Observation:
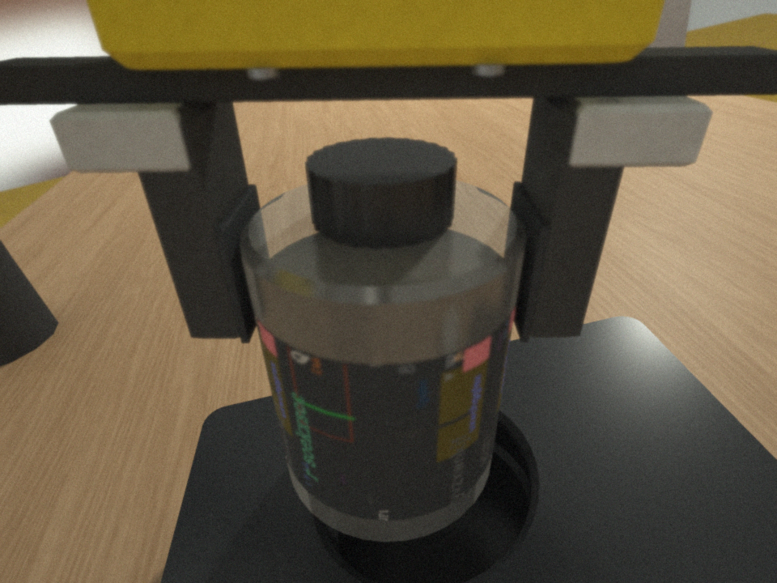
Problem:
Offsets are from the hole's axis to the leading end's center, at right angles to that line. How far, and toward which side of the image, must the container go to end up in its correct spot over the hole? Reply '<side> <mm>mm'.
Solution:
right 7.0mm
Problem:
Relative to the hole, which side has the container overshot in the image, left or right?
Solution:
Left
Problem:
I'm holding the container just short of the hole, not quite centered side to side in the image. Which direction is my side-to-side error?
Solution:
Leftward.
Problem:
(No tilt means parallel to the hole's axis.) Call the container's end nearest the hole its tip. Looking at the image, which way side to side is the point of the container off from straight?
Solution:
Left
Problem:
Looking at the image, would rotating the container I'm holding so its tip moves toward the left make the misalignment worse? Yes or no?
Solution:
Yes
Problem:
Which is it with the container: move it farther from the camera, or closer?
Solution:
Move it closer to the camera, 6.8 mm.
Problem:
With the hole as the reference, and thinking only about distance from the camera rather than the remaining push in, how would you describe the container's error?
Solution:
Further from the camera than the target
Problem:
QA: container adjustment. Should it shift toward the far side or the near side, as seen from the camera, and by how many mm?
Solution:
Near side, 6.8 mm
